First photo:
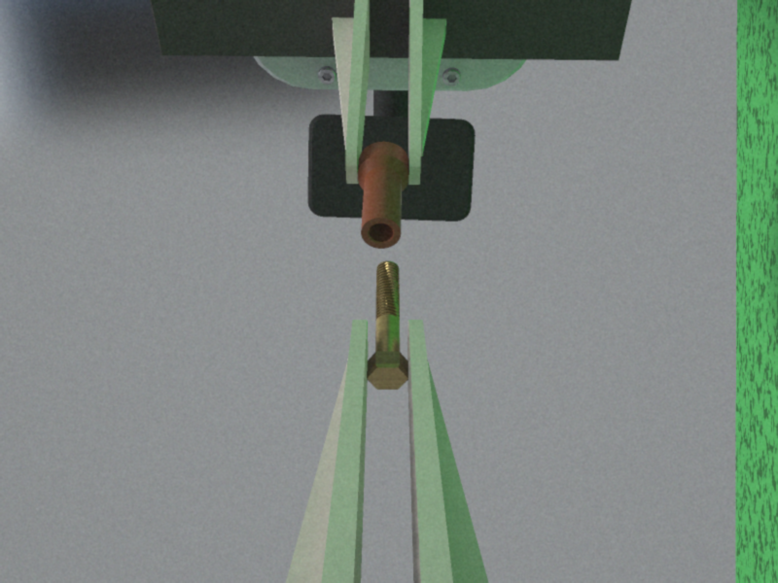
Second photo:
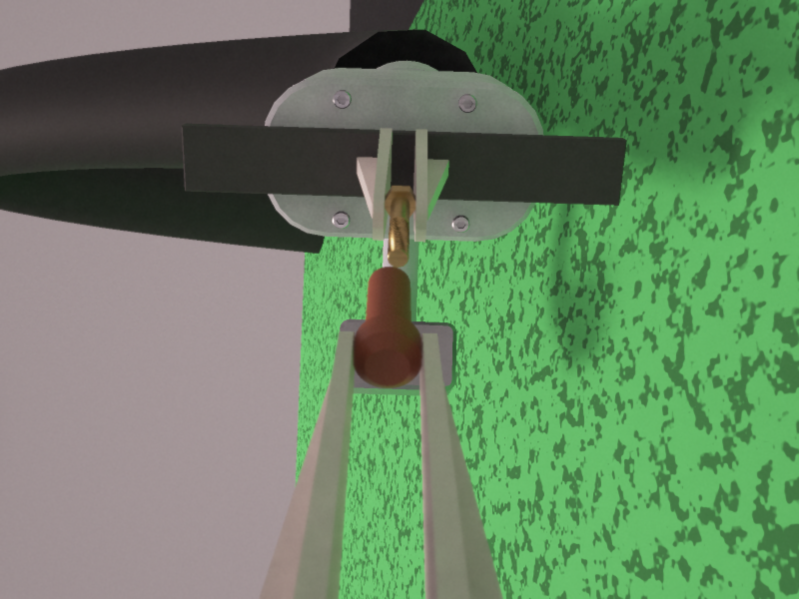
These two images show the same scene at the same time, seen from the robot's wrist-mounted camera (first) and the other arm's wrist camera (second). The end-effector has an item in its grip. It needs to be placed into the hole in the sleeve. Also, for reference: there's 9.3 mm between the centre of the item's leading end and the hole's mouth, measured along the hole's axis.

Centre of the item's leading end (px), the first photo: [387, 268]
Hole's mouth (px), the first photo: [380, 233]
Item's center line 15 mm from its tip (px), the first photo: [387, 334]
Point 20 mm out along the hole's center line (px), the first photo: [377, 311]
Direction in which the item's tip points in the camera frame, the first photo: [0.00, -0.72, 0.69]
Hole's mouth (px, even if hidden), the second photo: [389, 285]
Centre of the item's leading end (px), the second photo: [397, 258]
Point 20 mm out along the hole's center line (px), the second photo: [390, 232]
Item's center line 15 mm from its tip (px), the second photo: [399, 219]
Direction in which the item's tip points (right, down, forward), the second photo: [-0.02, 0.56, -0.83]
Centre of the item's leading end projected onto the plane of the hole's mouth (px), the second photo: [397, 284]
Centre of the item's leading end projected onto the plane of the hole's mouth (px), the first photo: [388, 234]
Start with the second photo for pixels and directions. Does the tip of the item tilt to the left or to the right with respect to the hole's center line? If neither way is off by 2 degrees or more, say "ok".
ok
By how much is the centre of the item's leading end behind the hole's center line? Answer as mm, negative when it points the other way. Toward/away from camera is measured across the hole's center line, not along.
-0.1
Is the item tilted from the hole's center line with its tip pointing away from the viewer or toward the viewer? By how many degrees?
2.6 degrees away
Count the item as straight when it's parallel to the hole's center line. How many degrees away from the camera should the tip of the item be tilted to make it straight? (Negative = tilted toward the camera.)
-2.6°
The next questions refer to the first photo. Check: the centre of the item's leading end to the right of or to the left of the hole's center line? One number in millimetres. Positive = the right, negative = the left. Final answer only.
1.4
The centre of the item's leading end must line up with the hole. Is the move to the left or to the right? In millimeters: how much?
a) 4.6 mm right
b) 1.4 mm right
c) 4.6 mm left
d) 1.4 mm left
d
